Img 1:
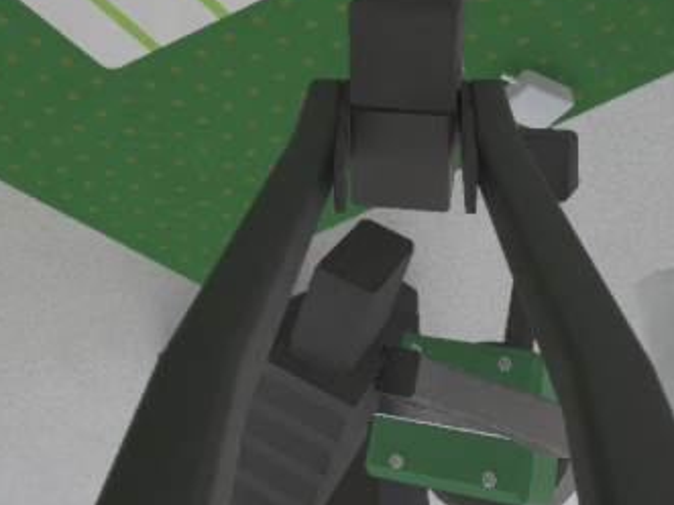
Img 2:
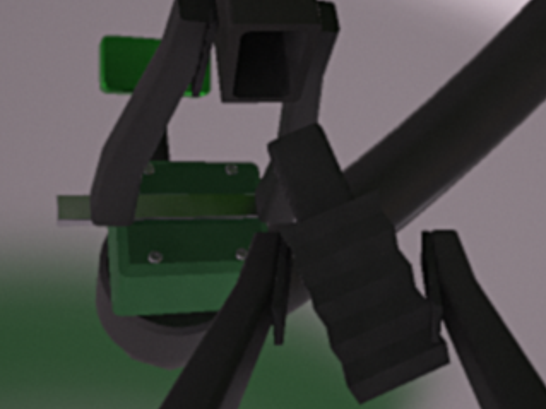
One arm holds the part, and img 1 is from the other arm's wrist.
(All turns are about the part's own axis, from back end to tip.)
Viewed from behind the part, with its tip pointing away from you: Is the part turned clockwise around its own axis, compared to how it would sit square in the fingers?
yes
